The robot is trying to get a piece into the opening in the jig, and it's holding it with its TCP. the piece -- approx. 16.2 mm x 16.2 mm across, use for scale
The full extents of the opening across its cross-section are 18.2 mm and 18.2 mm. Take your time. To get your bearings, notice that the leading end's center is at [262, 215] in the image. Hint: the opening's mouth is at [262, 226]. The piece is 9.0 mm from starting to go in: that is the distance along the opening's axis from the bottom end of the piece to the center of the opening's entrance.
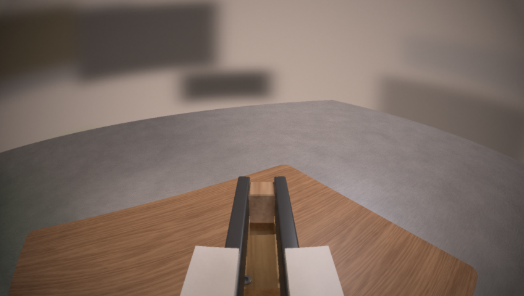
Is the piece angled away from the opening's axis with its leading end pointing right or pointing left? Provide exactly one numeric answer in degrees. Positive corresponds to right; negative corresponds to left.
0

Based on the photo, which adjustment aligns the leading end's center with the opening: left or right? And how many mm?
0.3 mm right
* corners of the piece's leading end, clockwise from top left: [251, 209], [272, 209], [273, 222], [250, 222]
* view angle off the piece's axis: 50 degrees
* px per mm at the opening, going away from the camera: 0.9
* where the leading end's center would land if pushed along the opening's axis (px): [262, 225]
